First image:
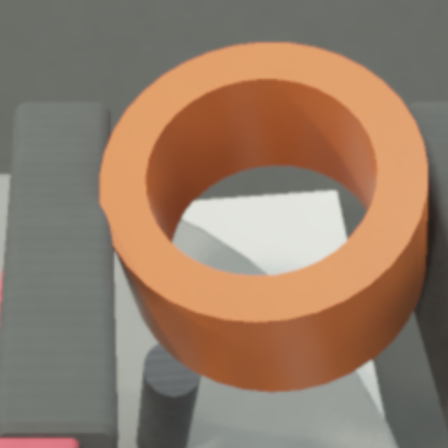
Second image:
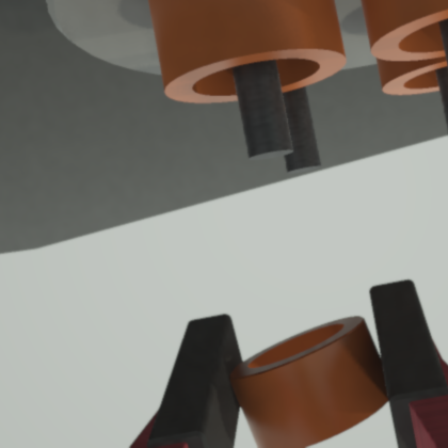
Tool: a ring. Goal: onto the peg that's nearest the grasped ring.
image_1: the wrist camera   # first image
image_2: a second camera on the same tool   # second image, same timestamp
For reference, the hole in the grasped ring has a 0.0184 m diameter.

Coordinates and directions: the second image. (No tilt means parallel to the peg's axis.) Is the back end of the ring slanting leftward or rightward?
It slants rightward.
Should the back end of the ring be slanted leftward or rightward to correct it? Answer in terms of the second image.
It should be slanted leftward.
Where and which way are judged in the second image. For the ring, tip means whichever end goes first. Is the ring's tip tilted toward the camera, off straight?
Yes.
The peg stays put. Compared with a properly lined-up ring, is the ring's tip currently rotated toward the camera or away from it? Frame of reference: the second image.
The tip is rotated 2° toward the camera.
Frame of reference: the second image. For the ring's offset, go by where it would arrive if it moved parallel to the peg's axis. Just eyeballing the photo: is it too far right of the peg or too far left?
It's too far left.
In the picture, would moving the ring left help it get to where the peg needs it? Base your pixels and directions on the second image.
No
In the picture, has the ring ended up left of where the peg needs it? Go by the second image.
Yes
